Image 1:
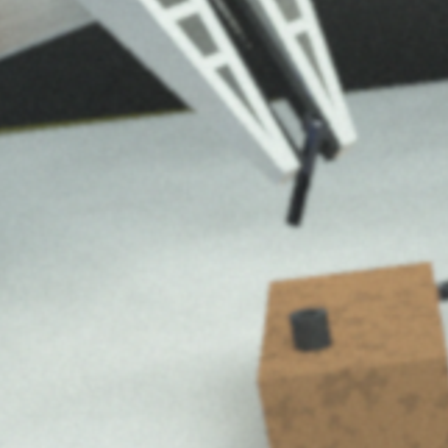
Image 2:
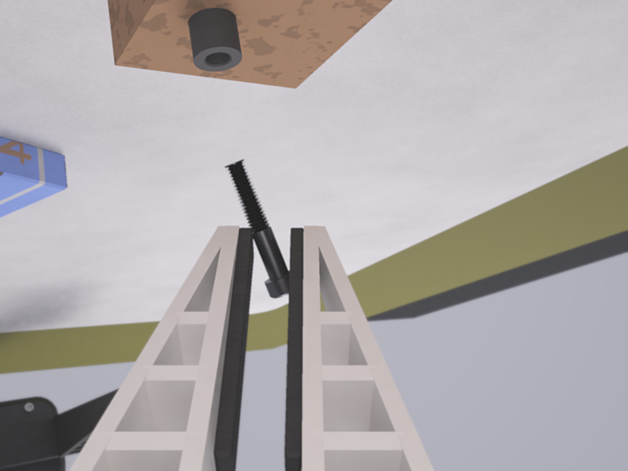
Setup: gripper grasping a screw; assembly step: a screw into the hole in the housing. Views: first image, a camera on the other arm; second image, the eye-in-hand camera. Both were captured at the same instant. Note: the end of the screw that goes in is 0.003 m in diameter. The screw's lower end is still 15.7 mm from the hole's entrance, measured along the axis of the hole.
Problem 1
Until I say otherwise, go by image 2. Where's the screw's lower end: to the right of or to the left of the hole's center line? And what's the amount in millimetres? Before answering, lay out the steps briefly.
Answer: Tip at (234, 162), hole at (218, 59)
Gap along the axis ≈ 15.7 mm
Pushed straight in, it lands at (218, 59)
Its miss has a component of 0.6 px to the right
Scale that way ≈ 7.09 px/mm
Offset = 0.6 / 7.09 = 0.1 mm
=> 0.1 mm right
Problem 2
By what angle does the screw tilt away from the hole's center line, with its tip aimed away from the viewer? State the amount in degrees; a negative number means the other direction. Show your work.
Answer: If it were straight, the screw would be seen about 69° from end-on
It's seen about 90° from end-on
Its tail end leans 90 - 69 = 21° away from the viewer, so its tip points toward the viewer
=> -21
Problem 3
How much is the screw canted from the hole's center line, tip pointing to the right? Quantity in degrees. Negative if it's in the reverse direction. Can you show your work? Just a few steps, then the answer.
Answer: Tip at (234, 162)
10 mm back along its center line: (261, 230)
If it were straight, that would be at (244, 232)
The difference has a component of 17.2 px to the right
At about 7.41 px/mm, that's 17.2 / 7.41 = 2.3 mm
Its tail end leans asin(2.3 / 10) = 13° that way, so its tip points to the left
=> -13
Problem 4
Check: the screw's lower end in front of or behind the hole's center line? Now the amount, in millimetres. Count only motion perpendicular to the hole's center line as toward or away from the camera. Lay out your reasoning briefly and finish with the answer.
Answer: Image 2: tip at (234, 162), hole at (218, 59)
Image 1: tip at (292, 223), hole at (307, 313)
Let g be the gap along the axis, d the offset away from image 2's camera, and s the offset to the right in image 2
s ≈ 0.1 mm
In image 2 it looks 13.7 mm out along the axis: 0.87 g + 0.49 d = 13.7
In image 1 it looks 15.1 mm out along the axis: 0.96 g - 0.25 d + 0.12 s = 15.1
Solving: g = 15.7 mm, d = 0.0 mm
=> 0.0 mm
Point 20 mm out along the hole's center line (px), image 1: (288, 198)
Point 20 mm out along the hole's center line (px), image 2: (237, 192)
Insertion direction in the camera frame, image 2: [-0.16, -0.95, 0.25]
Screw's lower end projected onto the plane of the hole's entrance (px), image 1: (308, 312)
